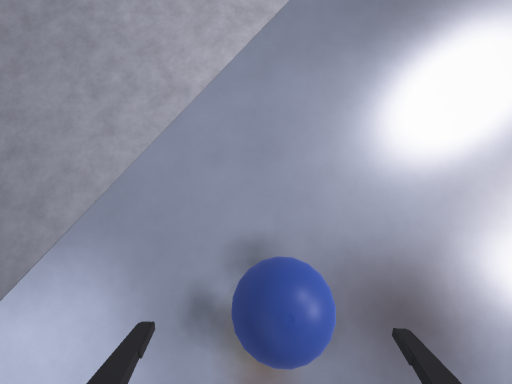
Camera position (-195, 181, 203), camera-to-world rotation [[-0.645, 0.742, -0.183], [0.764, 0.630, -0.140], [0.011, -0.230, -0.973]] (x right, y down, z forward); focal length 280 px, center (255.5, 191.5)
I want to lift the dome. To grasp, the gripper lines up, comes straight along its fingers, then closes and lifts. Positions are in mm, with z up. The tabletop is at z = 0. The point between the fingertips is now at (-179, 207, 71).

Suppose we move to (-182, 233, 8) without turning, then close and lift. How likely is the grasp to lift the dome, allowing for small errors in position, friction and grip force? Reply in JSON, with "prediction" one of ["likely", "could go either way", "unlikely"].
{"prediction": "likely"}

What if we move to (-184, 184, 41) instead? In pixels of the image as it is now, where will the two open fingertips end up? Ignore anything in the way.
(152, 276) and (337, 281)

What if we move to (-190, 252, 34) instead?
(252, 348) and (439, 353)
